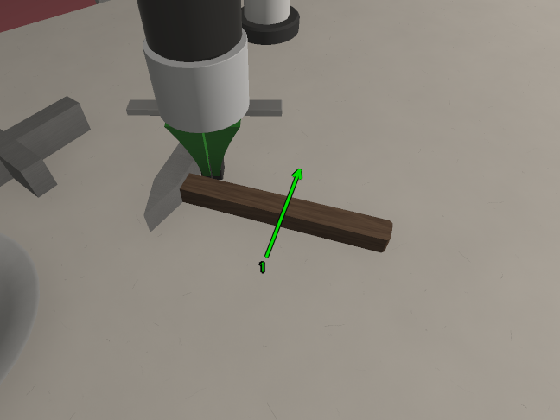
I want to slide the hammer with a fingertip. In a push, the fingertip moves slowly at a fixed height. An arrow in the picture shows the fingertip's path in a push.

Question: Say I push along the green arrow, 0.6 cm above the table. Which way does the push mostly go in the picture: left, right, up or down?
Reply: up

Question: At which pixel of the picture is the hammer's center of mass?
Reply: [187, 183]

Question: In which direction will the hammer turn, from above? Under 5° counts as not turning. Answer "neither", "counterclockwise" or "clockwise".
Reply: counterclockwise
